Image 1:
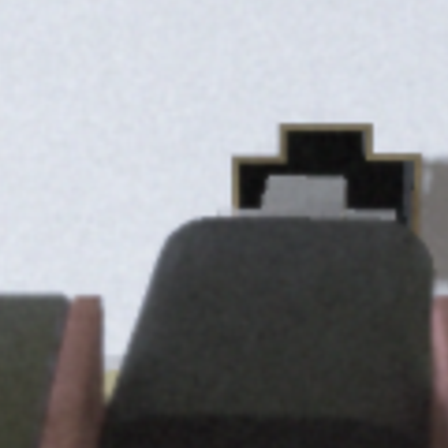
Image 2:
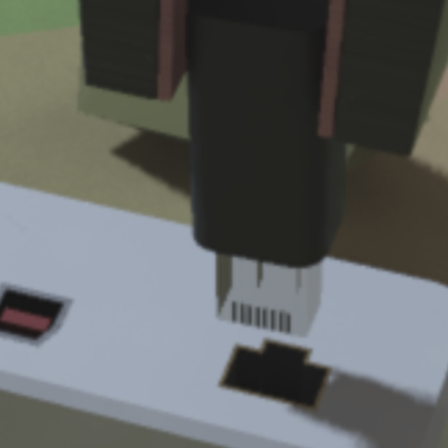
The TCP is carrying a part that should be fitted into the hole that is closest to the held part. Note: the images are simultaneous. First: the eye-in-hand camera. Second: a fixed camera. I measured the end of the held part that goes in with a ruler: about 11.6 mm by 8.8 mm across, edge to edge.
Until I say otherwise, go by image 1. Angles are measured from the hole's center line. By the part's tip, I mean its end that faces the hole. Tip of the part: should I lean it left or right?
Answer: Left.
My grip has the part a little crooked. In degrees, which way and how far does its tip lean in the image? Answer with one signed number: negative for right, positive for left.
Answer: -3°
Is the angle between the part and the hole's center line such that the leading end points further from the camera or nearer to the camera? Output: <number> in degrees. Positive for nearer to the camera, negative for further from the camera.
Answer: 0
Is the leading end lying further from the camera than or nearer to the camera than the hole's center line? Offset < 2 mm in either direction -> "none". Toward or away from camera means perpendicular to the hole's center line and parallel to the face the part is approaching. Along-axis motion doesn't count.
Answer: none
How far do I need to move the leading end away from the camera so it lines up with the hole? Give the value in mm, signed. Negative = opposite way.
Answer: 0.2
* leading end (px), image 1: (307, 257)
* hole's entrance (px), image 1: (326, 211)
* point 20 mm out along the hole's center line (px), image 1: (331, 296)
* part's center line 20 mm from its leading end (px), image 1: (291, 350)
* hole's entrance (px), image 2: (275, 377)
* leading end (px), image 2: (269, 312)
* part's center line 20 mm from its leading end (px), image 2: (268, 194)
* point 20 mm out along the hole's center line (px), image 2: (284, 268)
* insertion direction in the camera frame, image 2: [0.06, 0.67, 0.74]
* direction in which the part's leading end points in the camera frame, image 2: [0.11, 0.69, 0.72]
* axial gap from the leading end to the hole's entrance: 11.5 mm
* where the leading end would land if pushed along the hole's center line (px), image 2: (264, 373)
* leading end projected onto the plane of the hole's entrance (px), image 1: (305, 210)
